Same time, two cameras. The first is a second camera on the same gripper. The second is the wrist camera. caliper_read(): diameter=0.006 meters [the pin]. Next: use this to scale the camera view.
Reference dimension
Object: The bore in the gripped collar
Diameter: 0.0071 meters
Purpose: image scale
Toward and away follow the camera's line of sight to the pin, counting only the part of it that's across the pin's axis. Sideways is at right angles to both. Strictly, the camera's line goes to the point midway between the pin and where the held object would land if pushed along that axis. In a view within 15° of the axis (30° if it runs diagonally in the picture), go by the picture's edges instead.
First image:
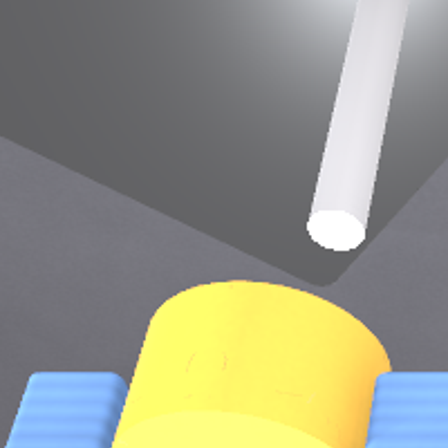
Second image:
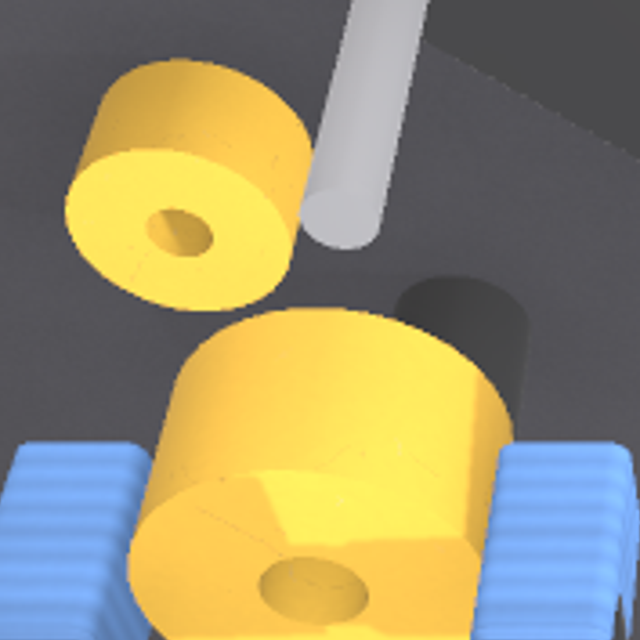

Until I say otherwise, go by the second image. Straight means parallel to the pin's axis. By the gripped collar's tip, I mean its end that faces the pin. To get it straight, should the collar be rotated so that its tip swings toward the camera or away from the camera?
Toward the camera
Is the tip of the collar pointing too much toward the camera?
No
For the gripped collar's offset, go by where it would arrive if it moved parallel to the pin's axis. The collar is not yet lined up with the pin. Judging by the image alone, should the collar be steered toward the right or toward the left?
Toward the left
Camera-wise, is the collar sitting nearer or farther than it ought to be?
farther
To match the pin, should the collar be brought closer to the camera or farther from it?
Closer
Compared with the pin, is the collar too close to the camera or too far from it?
Too far
